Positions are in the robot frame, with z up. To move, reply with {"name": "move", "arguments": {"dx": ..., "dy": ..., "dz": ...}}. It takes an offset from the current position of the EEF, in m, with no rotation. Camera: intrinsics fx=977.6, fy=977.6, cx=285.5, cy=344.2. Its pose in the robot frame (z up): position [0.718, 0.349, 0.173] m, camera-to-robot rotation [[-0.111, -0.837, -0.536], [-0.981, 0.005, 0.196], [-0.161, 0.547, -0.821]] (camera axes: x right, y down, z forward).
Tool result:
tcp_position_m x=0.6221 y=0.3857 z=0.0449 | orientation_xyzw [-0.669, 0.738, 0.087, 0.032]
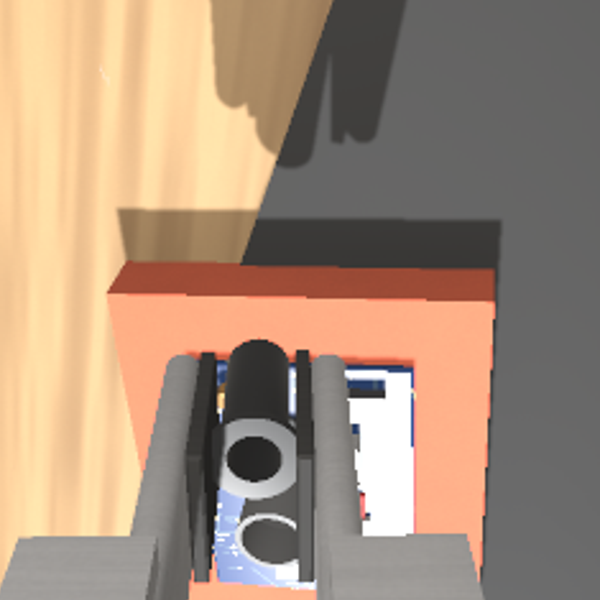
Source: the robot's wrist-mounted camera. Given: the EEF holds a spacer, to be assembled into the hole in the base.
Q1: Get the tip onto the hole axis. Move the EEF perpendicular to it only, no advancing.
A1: {"name": "move", "arguments": {"dx": -0.0489, "dy": 0.0046, "dz": 0.0000}}
